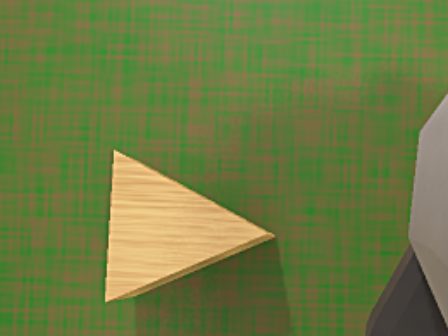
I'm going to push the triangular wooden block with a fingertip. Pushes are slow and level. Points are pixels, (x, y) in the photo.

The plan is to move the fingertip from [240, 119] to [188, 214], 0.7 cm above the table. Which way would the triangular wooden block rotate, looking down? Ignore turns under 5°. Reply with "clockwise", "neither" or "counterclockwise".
neither
